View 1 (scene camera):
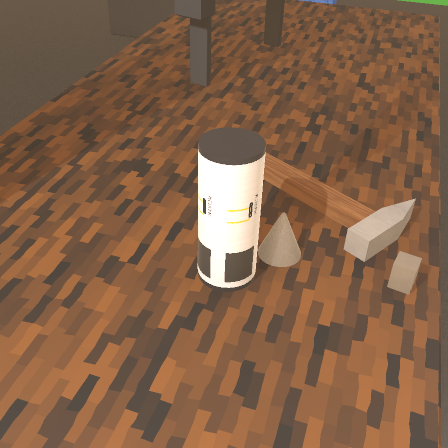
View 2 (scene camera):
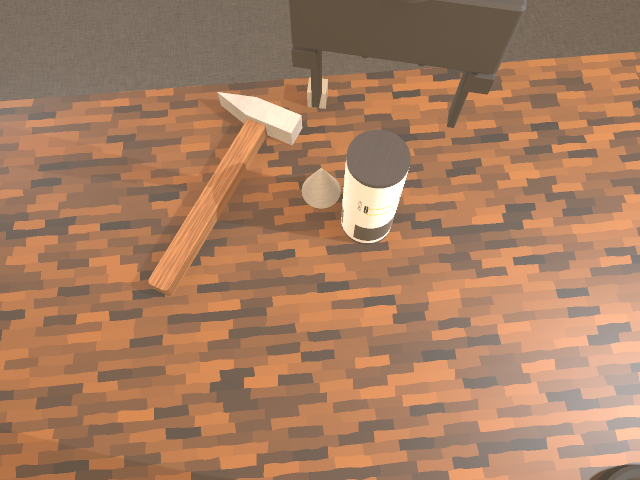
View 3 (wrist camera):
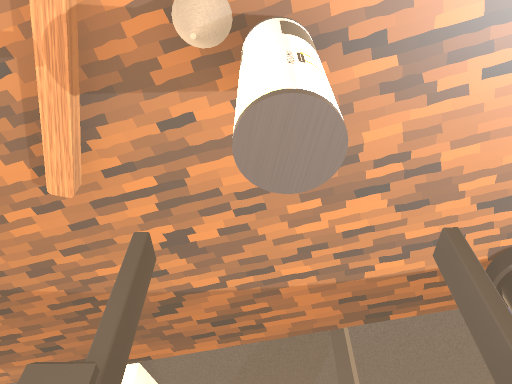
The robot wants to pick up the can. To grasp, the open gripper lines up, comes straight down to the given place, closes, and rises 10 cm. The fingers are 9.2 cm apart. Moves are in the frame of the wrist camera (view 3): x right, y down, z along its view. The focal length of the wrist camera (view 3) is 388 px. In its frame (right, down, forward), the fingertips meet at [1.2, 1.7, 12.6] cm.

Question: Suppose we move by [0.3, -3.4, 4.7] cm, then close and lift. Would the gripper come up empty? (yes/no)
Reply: yes

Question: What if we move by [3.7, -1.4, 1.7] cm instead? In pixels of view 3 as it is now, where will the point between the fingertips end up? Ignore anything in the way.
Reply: [391, 200]

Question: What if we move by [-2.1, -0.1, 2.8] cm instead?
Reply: [235, 231]
